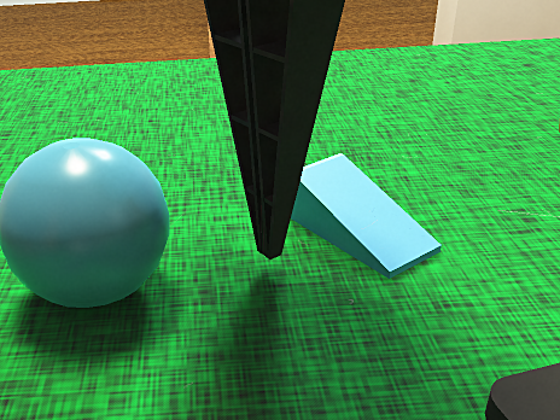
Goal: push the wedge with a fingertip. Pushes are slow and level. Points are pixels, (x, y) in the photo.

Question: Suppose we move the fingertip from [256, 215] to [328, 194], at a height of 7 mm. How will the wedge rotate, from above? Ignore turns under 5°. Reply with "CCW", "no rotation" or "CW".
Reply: CW
